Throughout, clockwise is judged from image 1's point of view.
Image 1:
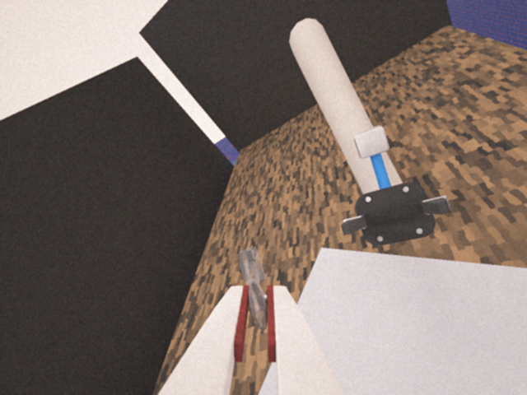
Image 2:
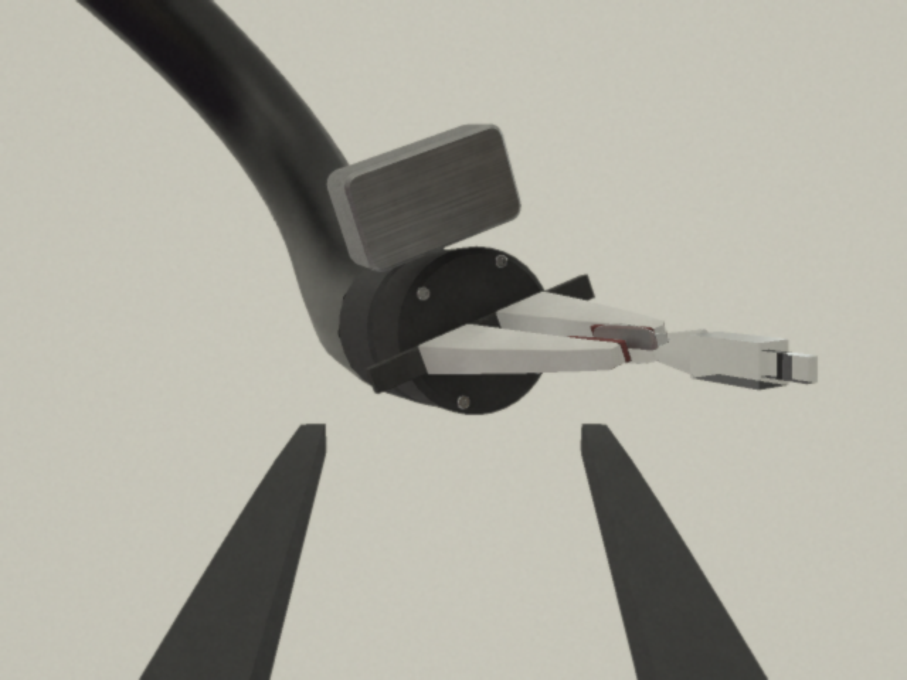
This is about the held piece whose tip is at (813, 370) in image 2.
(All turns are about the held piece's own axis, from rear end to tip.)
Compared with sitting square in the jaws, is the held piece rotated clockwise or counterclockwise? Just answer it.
counterclockwise

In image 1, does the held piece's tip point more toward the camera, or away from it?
away

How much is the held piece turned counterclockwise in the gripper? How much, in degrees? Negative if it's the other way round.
18
